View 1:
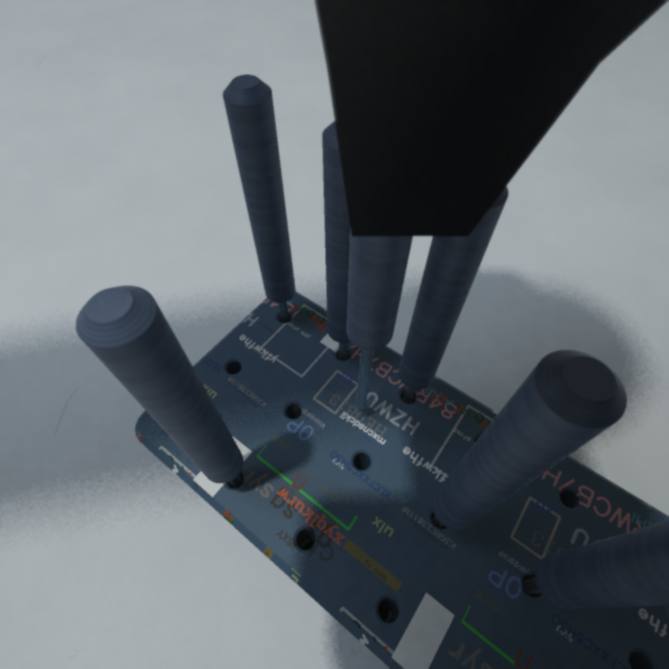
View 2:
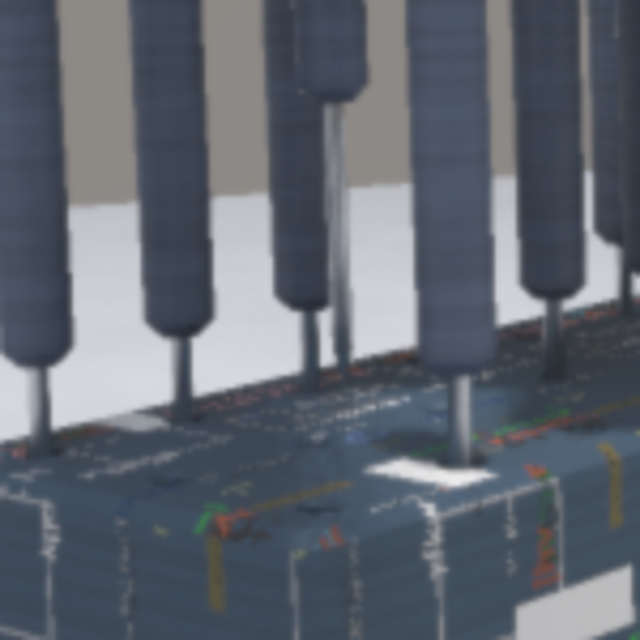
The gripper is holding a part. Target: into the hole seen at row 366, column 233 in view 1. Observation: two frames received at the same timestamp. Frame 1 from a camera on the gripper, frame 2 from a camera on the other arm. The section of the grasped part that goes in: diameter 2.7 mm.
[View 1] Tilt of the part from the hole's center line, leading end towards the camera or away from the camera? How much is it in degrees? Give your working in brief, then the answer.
If it were straight, the part would be seen about 24° from end-on
It's seen about 24° from end-on
Its back end leans 24 - 24 = 0°
So: 0°
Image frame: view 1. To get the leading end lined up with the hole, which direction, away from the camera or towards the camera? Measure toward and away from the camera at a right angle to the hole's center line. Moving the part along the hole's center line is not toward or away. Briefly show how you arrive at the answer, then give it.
View 1: leading end at [360, 409], hole at [233, 366]
View 2: leading end at [343, 379], hole at [173, 478]
Let g be the gap along the axis, d the offset away from view 1's camera, and s the offset to the right in view 1
s ≈ 32.6 mm
In view 1 it looks -23.2 mm out along the axis: 0.53 g + 0.82 d - 0.2 s = -23.2
In view 2 it looks 11.2 mm out along the axis: 0.97 g + 0.23 s = 11.2
Solving: g = 3.8 mm, d = -22.8 mm
So: away
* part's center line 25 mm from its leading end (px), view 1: [366, 362]
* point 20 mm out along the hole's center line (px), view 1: [217, 328]
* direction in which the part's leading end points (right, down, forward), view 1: [0.00, 0.56, 0.83]
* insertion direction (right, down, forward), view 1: [0.00, 0.56, 0.83]
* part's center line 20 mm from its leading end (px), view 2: [337, 223]
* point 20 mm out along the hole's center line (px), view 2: [165, 303]
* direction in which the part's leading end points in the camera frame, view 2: [0.04, 0.99, 0.11]
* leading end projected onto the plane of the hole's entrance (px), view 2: [345, 409]
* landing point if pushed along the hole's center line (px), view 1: [359, 415]
